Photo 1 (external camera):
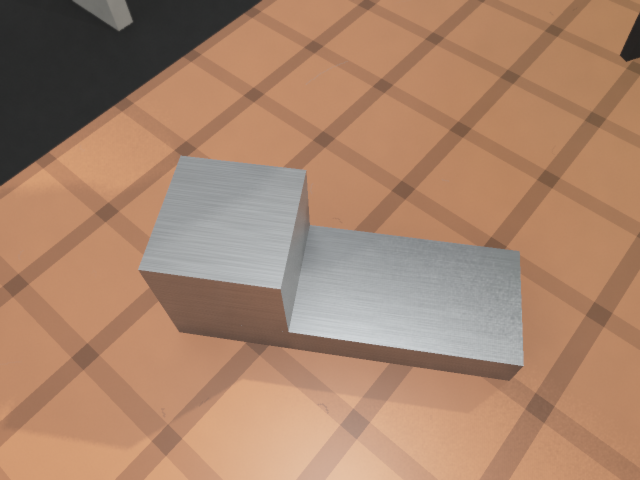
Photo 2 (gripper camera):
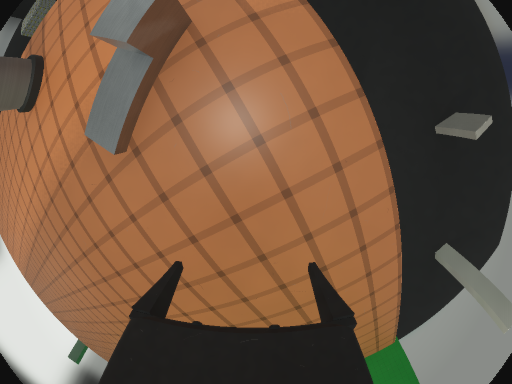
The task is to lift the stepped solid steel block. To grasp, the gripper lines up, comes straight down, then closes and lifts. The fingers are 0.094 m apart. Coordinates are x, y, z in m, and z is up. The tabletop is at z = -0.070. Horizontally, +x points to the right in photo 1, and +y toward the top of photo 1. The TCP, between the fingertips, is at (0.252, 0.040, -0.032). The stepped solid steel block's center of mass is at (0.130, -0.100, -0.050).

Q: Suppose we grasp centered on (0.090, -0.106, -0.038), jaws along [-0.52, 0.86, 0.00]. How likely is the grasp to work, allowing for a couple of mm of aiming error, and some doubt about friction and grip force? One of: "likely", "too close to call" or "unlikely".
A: unlikely
